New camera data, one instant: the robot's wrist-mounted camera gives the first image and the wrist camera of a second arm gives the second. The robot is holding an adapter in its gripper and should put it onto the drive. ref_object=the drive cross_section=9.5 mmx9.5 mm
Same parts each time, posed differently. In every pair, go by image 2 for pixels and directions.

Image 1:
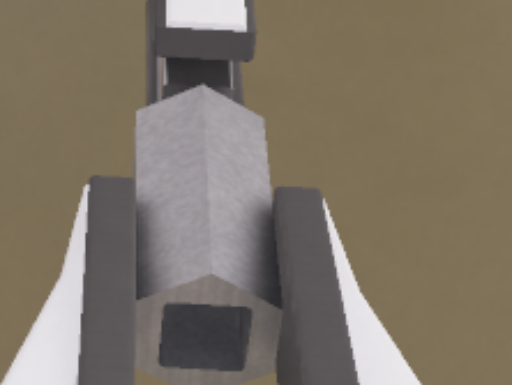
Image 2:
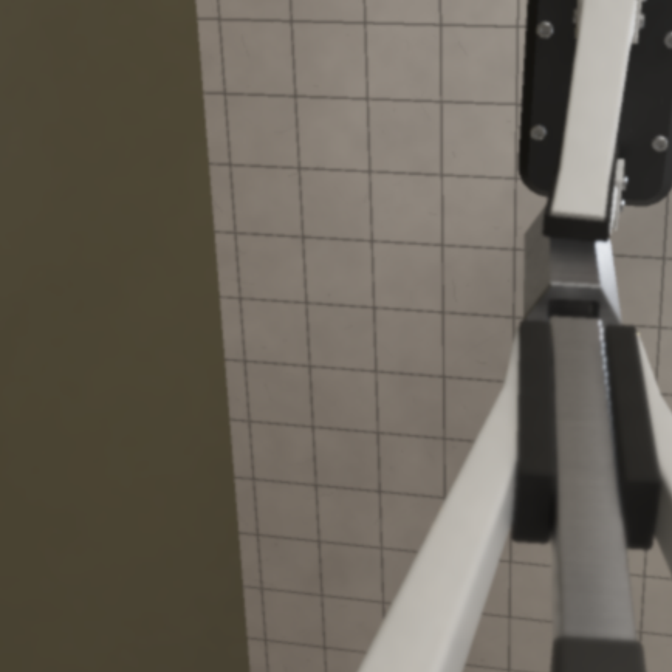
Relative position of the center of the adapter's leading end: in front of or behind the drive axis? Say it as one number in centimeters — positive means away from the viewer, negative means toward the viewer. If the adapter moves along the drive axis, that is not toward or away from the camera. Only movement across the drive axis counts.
0.0

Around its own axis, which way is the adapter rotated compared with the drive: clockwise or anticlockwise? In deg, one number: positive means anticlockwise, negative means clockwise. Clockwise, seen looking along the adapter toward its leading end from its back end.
0

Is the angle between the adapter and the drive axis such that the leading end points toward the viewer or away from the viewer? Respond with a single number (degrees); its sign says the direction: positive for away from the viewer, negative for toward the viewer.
0
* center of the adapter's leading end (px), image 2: (572, 321)
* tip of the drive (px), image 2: (573, 339)
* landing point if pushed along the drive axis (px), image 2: (573, 339)
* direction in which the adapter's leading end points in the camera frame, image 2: [-0.04, 0.44, -0.90]

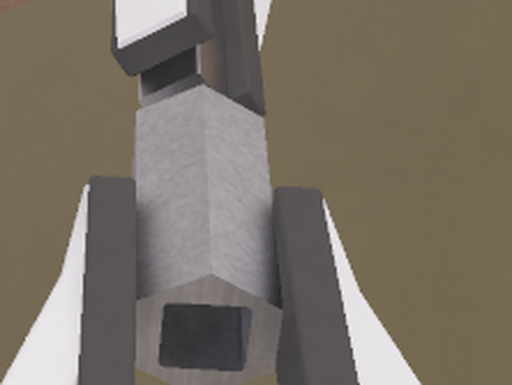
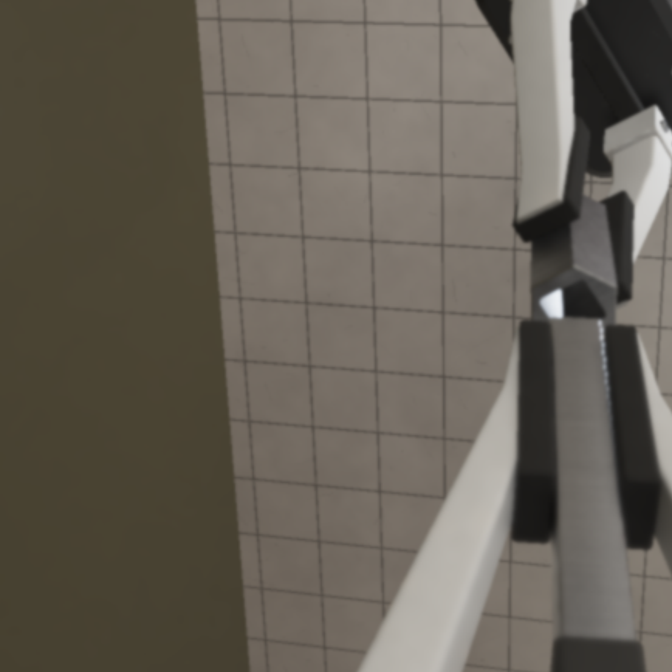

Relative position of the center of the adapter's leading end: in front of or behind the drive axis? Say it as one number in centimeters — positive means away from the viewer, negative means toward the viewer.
-0.2

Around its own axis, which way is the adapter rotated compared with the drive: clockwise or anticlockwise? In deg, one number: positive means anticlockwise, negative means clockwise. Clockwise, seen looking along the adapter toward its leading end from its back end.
-34

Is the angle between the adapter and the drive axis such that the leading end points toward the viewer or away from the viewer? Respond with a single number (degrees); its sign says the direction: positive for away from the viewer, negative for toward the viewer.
0
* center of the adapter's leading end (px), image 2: (573, 308)
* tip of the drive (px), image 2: (573, 339)
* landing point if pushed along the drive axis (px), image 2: (575, 332)
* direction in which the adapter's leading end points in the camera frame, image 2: [-0.04, 0.44, -0.90]

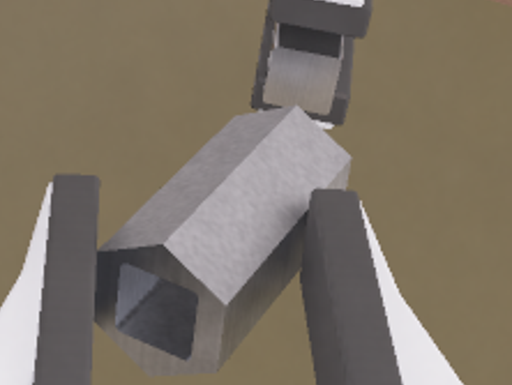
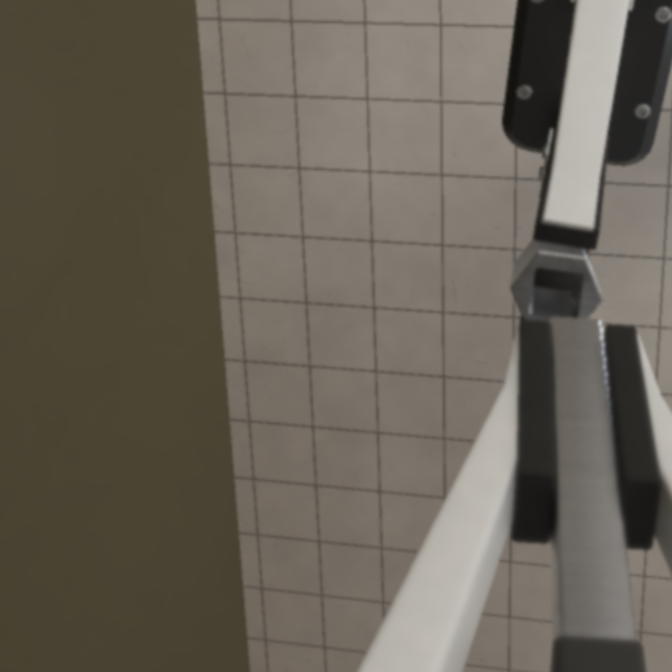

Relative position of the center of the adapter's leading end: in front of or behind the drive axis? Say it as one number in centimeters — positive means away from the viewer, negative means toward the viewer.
0.0

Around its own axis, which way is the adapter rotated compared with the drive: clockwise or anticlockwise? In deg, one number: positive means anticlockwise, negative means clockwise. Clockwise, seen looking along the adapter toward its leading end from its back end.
+4

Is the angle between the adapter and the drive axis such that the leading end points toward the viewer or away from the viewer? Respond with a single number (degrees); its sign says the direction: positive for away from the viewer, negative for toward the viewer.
-20
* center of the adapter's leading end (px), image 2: (556, 294)
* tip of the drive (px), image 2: (573, 339)
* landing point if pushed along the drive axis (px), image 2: (558, 339)
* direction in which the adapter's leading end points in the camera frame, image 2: [-0.05, 0.10, -0.99]
